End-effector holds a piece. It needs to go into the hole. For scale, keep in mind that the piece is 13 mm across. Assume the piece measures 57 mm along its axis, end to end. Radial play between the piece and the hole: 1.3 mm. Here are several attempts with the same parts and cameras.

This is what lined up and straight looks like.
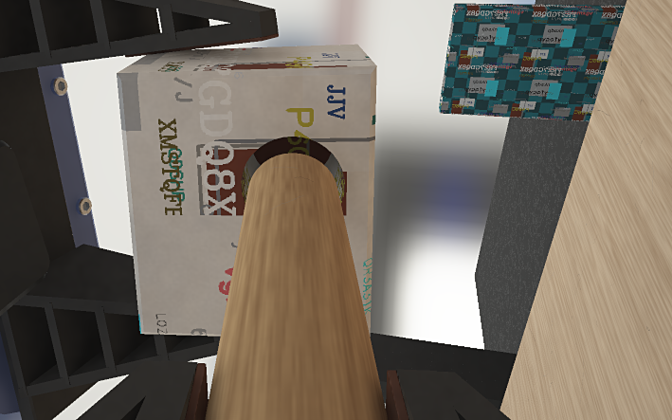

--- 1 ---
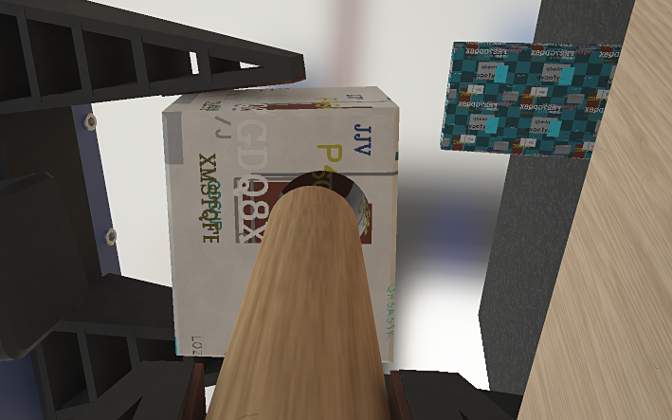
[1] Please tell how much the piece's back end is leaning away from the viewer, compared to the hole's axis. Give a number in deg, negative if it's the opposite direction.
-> -3
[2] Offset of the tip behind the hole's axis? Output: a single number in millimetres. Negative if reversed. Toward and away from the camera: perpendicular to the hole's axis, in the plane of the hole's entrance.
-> -2.4
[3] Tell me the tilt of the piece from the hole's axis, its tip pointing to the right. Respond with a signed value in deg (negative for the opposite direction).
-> 3
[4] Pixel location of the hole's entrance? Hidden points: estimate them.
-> (321,216)
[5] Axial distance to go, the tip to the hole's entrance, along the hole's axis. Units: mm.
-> 10.9 mm

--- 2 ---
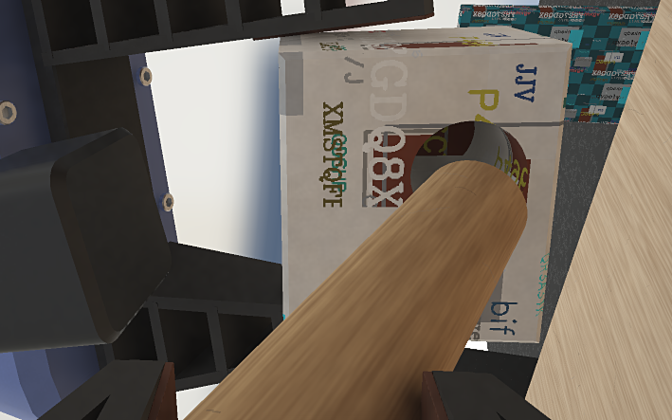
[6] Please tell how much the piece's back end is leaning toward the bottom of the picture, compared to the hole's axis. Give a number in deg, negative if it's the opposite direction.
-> 2
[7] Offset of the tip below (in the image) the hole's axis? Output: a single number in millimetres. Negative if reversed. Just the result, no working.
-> 2.4
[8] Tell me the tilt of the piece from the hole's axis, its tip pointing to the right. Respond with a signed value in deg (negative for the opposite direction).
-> 29
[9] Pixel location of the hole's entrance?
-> (468,175)
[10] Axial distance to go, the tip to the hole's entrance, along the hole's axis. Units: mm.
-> 5.7 mm

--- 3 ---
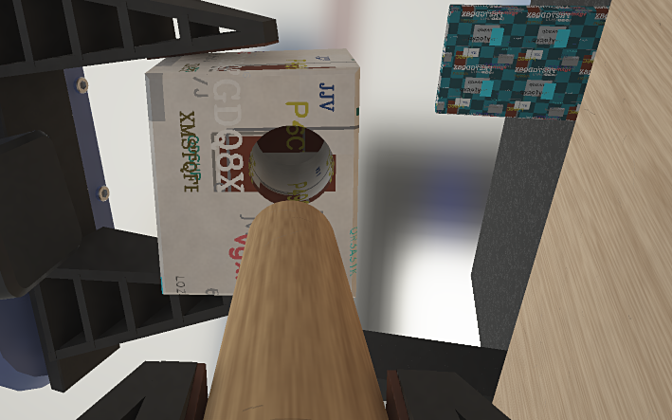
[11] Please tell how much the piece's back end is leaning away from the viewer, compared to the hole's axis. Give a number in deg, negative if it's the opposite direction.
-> -9
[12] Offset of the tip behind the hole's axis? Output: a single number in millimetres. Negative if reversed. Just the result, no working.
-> 4.2
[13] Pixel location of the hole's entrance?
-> (290,166)
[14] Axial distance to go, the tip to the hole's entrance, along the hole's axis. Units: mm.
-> 22.7 mm

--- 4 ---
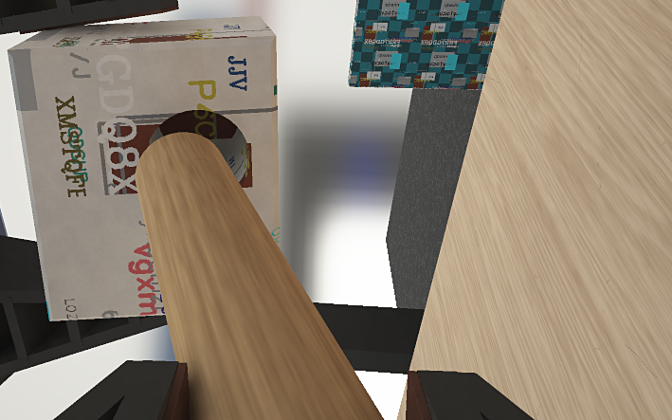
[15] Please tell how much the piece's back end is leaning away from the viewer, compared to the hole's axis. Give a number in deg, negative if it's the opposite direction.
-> 2
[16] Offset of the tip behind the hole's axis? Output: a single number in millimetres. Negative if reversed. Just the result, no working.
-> 0.7
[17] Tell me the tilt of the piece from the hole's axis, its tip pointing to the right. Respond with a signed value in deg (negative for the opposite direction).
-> -11
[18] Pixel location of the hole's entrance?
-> (197,160)
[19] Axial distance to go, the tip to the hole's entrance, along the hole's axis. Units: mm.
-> 3.9 mm

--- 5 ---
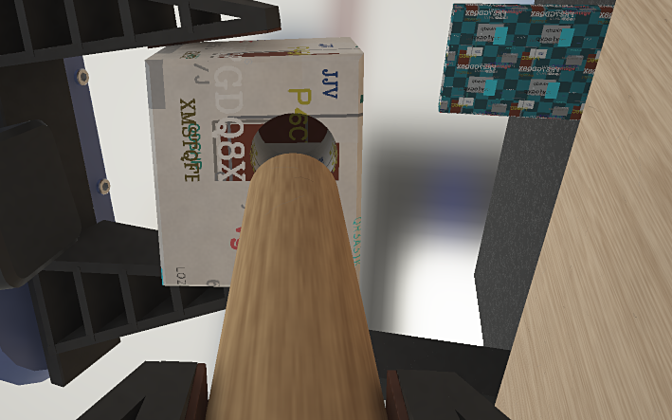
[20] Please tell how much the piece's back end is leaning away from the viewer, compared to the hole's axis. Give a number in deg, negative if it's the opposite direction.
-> 0
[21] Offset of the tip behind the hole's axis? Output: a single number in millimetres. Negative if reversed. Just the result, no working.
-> -0.5
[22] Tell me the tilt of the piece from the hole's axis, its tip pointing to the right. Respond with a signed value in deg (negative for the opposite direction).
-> 0
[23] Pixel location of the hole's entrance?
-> (293,155)
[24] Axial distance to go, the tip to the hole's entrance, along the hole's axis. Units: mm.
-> 20.6 mm

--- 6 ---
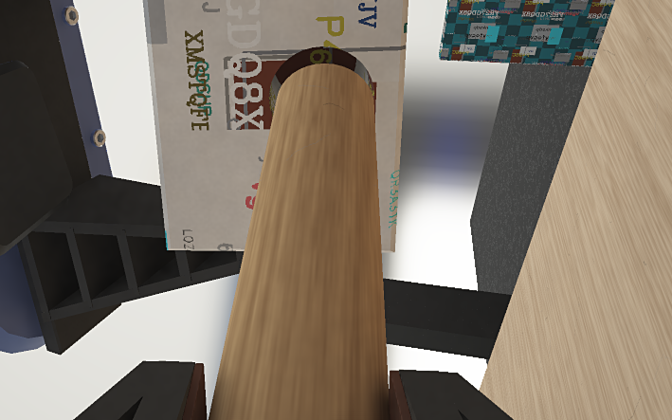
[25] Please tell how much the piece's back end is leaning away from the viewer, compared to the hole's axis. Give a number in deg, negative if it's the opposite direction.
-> 12
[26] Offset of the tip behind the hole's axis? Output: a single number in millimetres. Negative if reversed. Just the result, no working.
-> -1.7
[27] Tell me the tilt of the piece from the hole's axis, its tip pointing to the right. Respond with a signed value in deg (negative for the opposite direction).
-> 8
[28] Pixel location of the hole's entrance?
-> (321,98)
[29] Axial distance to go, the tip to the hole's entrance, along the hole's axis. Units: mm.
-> 8.6 mm

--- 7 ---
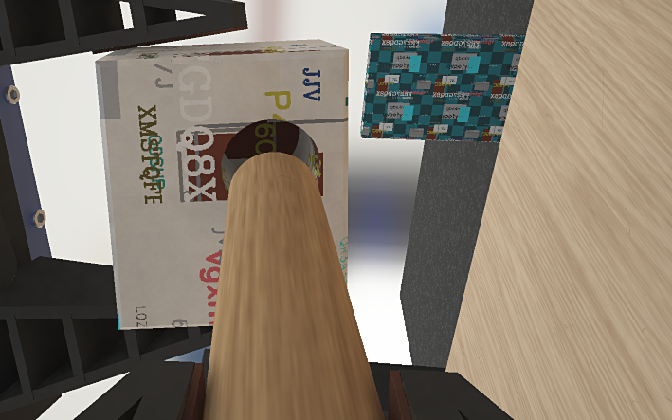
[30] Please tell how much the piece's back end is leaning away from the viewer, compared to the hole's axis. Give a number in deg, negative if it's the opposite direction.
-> 2
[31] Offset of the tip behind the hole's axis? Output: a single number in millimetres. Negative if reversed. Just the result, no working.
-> 1.8
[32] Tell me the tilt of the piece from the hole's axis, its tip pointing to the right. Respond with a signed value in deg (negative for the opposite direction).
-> 5
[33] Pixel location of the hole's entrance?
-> (271,168)
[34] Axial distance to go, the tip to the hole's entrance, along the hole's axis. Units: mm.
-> 6.0 mm
